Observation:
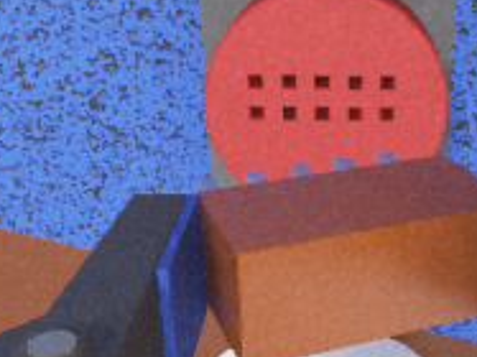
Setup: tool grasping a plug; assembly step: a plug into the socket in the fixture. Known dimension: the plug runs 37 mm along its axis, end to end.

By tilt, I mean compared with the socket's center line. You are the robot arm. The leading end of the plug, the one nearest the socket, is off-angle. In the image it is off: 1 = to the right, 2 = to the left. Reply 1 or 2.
2

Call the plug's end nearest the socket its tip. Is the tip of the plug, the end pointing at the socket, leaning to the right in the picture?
No

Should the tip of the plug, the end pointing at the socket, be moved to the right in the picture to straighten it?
Yes

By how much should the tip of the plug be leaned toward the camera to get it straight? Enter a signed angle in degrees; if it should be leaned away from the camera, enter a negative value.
5.4°

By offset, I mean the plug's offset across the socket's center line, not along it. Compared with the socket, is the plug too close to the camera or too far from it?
Too close

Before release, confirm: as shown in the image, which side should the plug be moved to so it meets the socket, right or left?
Right
